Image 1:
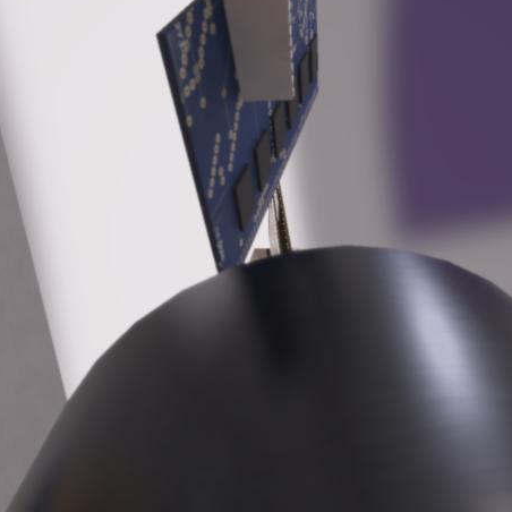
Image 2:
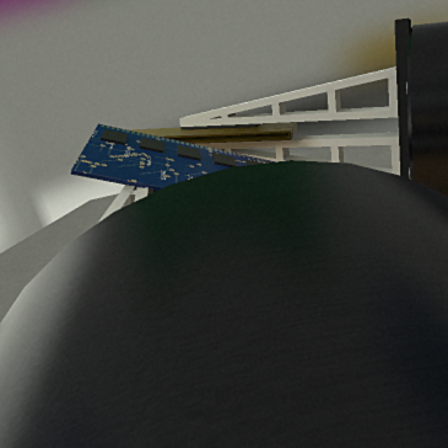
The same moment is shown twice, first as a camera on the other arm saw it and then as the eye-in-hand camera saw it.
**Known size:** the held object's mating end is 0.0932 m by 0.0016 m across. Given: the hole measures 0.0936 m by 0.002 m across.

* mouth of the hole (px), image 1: (280, 218)
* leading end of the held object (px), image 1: (281, 170)
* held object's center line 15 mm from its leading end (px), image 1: (277, 125)
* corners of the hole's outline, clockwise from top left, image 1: (271, 176), (276, 176), (294, 287), (286, 287)
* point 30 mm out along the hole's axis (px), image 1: (282, 130)
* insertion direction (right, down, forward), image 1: [-0.05, 0.90, 0.44]
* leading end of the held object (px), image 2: (211, 149)
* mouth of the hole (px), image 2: (188, 139)
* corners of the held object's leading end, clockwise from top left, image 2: (104, 124), (311, 169), (310, 172), (103, 128)
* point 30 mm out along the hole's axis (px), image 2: (165, 152)
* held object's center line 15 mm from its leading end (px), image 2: (214, 160)
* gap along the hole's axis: 22 mm
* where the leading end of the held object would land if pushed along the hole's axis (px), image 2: (224, 140)
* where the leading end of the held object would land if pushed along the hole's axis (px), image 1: (280, 240)
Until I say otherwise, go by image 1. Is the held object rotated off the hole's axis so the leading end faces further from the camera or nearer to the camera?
further
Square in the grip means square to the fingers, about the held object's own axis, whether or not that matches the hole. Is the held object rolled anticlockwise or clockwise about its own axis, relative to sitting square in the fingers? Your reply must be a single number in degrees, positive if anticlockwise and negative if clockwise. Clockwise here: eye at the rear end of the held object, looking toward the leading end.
-14
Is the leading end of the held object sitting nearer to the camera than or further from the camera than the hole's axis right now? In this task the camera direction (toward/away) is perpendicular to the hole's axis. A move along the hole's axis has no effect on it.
nearer
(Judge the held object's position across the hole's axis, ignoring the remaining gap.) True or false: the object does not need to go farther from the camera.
False
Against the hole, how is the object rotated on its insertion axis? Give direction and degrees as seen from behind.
Clockwise 19°
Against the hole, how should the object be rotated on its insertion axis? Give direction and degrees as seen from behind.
Anticlockwise 19°
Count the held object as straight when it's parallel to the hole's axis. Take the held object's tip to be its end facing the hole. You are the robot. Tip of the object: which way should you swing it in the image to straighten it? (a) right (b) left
b
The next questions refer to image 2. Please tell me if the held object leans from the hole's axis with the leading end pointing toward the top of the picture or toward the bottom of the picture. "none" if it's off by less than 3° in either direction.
up
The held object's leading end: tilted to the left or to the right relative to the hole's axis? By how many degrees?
19° left
